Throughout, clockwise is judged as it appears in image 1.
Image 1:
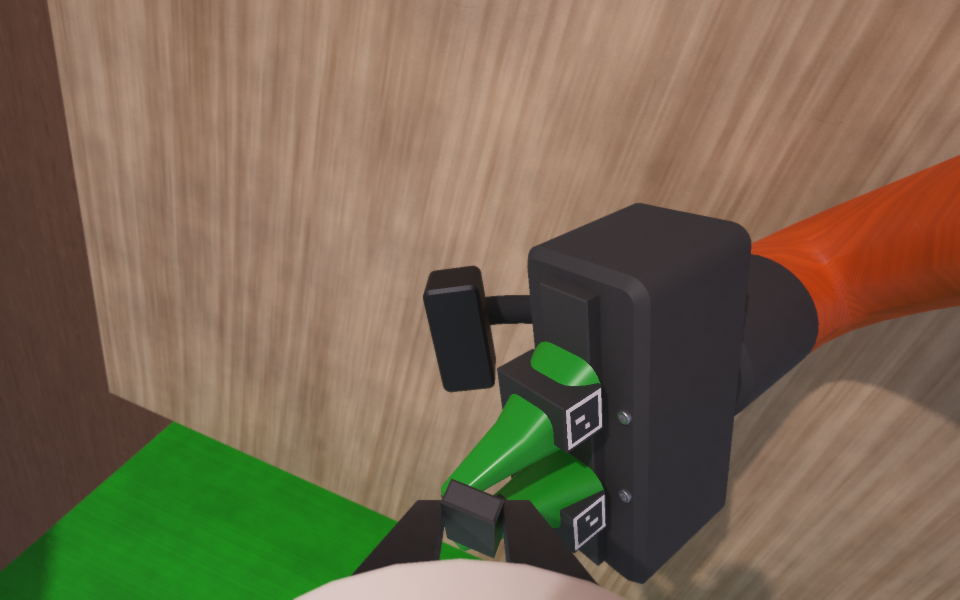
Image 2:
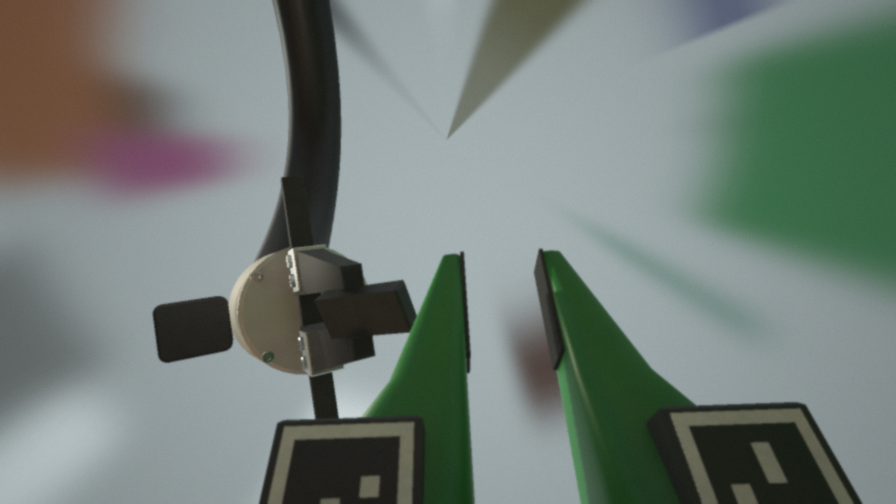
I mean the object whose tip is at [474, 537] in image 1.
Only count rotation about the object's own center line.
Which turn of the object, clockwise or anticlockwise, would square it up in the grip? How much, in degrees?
22° anticlockwise
